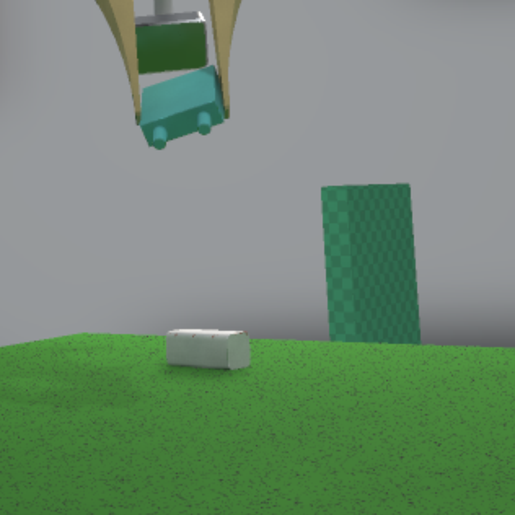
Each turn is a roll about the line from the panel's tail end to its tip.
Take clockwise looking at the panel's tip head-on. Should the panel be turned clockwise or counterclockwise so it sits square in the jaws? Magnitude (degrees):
Clockwise, 18°
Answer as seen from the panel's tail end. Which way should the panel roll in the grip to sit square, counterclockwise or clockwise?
Counterclockwise
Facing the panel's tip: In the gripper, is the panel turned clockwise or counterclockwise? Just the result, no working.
Counterclockwise
